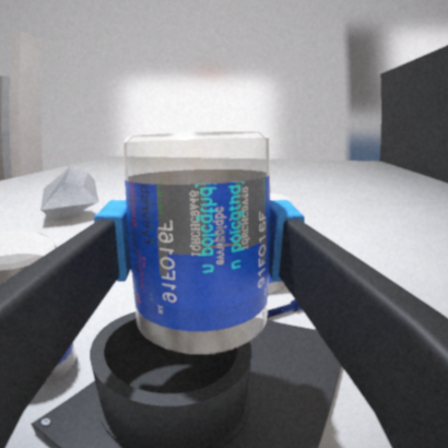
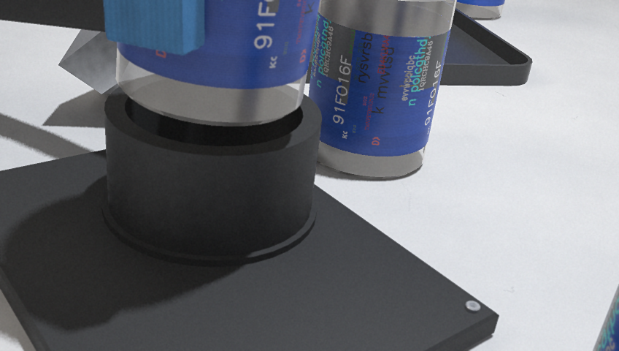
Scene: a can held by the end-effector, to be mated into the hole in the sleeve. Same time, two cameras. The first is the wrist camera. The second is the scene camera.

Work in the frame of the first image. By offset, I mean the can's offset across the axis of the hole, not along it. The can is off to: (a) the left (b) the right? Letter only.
b
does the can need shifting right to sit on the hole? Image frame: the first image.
no
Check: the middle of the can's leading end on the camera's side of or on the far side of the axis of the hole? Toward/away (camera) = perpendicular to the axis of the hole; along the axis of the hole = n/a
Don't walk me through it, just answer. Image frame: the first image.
far side
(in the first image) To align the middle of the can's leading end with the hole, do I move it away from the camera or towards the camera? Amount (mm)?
4.5 mm towards
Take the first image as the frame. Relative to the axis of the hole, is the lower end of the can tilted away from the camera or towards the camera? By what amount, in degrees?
3.2° towards
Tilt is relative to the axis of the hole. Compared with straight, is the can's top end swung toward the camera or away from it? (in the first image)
The top end is swung away from the camera.
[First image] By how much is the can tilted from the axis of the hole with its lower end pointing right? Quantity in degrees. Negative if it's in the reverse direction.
1.6
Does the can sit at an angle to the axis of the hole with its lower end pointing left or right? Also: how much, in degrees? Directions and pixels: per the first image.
1.6° right
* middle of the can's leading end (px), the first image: [201, 319]
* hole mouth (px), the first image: [170, 347]
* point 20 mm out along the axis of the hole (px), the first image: [168, 307]
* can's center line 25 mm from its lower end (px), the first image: [200, 263]
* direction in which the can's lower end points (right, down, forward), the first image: [0.03, 1.00, 0.06]
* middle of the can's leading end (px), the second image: [210, 89]
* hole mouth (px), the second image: [215, 107]
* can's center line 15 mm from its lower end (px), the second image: [216, 38]
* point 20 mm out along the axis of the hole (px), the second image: [218, 43]
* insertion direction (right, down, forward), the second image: [-0.10, 0.88, 0.47]
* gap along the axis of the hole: 10.9 mm
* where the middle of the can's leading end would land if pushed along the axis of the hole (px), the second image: [209, 125]
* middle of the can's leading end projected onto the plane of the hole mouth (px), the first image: [201, 340]
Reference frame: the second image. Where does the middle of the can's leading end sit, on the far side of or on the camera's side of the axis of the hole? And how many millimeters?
13.5 mm to the camera's side
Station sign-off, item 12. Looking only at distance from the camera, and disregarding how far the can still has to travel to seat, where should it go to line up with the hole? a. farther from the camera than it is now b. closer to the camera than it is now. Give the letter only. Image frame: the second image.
a
